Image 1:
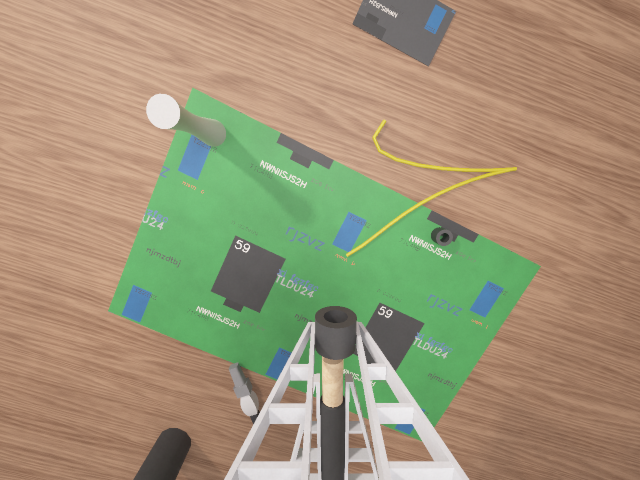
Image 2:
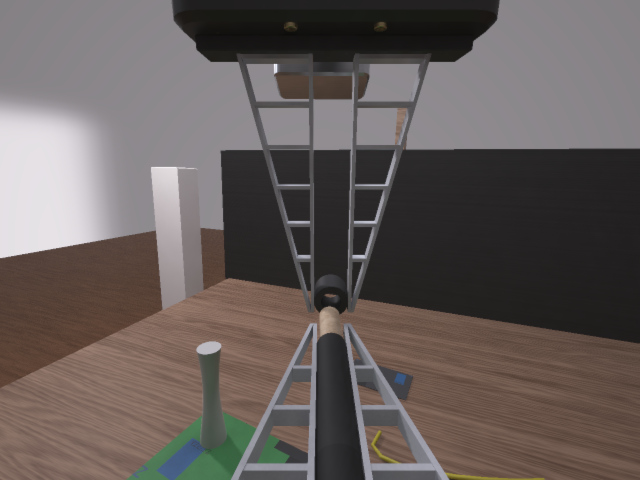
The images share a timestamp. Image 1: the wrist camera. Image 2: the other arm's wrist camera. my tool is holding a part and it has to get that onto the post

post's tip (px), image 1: (332, 357)
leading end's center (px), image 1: (335, 346)
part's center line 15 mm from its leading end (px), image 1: (335, 317)
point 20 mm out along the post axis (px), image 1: (332, 319)
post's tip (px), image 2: (329, 315)
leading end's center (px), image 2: (331, 302)
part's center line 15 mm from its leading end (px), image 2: (330, 289)
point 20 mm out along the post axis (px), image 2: (328, 297)
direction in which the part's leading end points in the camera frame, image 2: [-0.02, 0.29, -0.96]
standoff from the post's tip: 8.1 mm
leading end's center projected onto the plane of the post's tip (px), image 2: (331, 309)
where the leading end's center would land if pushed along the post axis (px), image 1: (335, 362)

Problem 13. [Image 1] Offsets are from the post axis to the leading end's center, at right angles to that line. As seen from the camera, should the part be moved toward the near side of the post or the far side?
far
